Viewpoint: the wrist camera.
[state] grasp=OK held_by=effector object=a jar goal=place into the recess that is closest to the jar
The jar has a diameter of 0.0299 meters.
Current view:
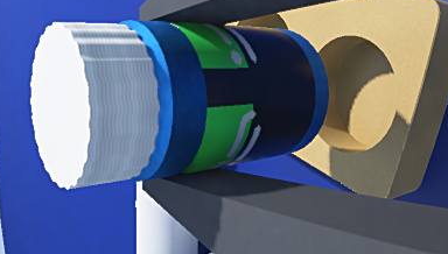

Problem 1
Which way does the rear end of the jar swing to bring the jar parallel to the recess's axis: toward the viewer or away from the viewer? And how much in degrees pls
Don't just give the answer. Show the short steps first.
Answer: If it were straight, the jar would be seen about 46° from end-on
It's seen about 42° from end-on
Its rear end leans 46 - 42 = 4° toward the viewer, so its leading end points away from the viewer
Answer: Away, 4°
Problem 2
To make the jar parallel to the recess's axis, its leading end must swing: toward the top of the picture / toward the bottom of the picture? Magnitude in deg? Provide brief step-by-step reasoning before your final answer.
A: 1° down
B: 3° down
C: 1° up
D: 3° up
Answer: Leading end at (284, 91)
50 mm back along its center line: (92, 103)
If it were straight, that would be at (84, 96)
The difference has a component of 7.5 px toward the bottom of the picture
At about 5.56 px/mm, that's 7.5 / 5.56 = 1.3 mm
Its rear end leans asin(1.3 / 50) = 1° that way, so its leading end points toward the top of the picture
Answer: A
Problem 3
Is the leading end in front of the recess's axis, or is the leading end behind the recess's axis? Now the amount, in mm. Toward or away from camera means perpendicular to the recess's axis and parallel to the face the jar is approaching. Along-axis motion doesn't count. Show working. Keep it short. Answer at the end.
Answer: Leading end at (284, 91), recess at (347, 94)
Gap along the axis ≈ 21.8 mm
Pushed straight in, it lands at (340, 90)
Its miss has a component of 7.2 px away from the viewer
Scale that way ≈ 2.85 px/mm
Offset = 7.2 / 2.85 = 2.5 mm
Answer: Behind, 2.5 mm
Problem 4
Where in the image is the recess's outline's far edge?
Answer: (305, 95)
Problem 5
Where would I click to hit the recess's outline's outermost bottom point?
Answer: (348, 153)
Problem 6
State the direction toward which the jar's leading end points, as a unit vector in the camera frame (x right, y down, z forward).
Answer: [0.78, -0.06, 0.62]
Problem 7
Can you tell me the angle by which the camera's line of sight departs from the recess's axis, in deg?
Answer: 38°
